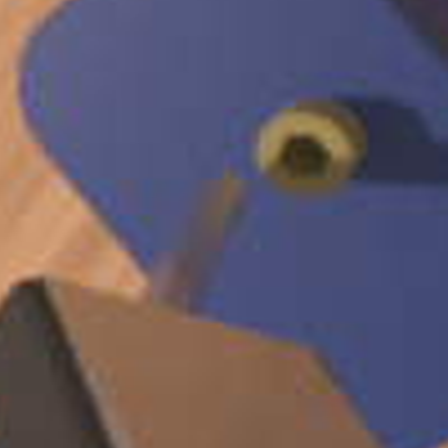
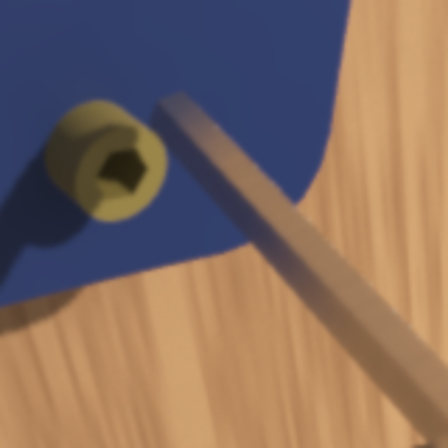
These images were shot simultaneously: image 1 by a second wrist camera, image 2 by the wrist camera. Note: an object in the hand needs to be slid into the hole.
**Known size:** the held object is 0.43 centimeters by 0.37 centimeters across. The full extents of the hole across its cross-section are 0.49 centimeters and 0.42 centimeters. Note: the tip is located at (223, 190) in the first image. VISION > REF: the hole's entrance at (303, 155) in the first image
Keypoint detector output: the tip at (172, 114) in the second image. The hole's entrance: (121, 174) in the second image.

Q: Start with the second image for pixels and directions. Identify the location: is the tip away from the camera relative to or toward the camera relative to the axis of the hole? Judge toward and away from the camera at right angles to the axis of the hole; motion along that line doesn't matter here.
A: Toward
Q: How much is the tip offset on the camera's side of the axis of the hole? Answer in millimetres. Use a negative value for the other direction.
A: 3.0
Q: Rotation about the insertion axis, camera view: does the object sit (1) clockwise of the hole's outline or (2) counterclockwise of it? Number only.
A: 2
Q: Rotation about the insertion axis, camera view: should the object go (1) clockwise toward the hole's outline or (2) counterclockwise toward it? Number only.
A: 1
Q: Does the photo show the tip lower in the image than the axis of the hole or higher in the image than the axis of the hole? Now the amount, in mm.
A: 6.0 mm higher
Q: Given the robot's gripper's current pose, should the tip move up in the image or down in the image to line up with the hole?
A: Down
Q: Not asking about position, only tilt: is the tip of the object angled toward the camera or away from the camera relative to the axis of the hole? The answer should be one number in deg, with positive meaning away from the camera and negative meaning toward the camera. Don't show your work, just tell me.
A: 1
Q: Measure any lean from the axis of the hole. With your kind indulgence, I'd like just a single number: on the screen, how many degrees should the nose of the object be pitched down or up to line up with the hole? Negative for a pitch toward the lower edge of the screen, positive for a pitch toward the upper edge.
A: -6°
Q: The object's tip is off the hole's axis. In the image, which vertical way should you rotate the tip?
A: Down
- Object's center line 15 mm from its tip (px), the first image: (197, 243)
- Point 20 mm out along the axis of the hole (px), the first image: (250, 217)
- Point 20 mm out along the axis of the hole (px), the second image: (248, 281)
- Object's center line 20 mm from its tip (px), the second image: (289, 242)
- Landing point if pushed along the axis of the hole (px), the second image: (146, 96)
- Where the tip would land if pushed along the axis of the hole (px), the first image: (235, 177)
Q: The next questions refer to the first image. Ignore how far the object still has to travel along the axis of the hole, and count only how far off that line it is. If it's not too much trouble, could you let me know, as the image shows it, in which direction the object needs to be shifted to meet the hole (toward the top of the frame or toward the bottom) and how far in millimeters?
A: Toward the top of the frame, 3.5 mm
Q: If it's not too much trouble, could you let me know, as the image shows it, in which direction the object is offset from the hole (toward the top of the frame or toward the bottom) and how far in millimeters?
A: Toward the bottom of the frame, 3.5 mm
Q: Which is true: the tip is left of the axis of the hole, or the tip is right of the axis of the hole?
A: Left
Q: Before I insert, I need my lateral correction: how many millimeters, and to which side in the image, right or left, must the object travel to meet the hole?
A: 5.8 mm, right
